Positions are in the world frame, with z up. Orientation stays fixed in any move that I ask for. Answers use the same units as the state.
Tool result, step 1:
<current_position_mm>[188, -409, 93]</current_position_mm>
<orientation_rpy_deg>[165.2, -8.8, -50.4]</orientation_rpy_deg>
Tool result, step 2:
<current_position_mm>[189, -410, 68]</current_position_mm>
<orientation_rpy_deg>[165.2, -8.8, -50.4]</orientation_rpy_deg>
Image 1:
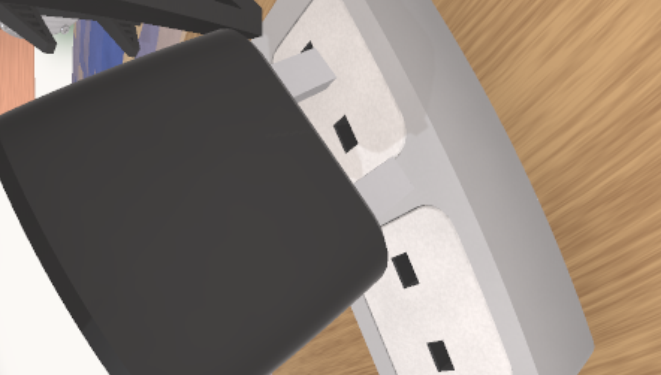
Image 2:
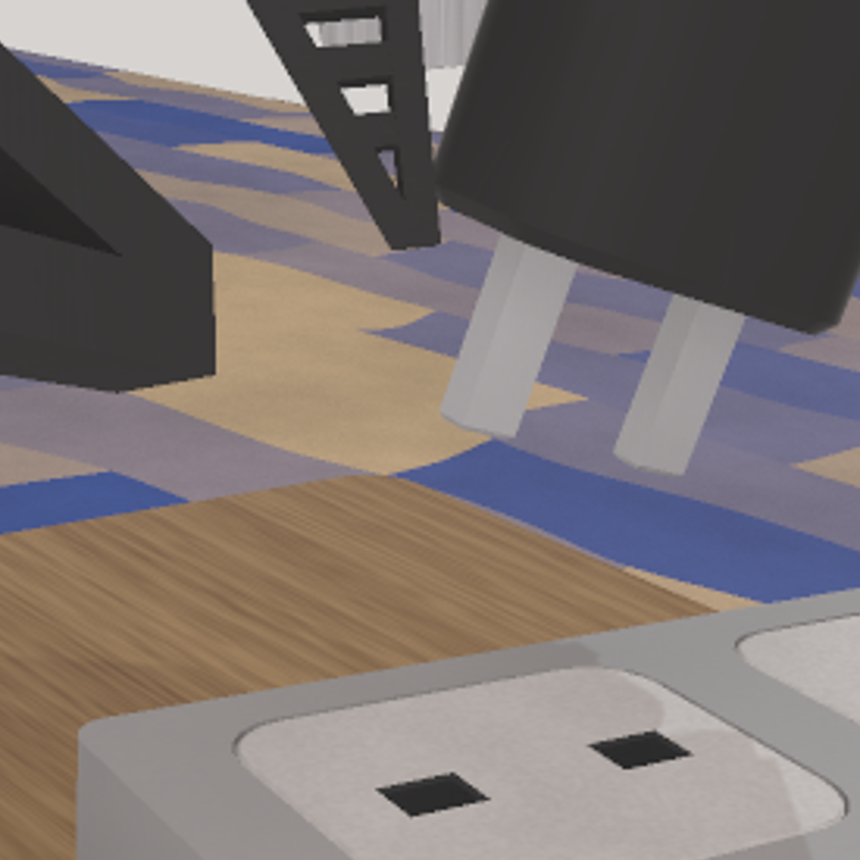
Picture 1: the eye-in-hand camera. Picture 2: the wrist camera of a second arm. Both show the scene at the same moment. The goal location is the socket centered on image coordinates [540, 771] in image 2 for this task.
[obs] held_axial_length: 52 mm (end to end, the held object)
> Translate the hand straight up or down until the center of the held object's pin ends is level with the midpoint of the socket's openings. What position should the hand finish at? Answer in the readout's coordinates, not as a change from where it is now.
[189, -410, 49]
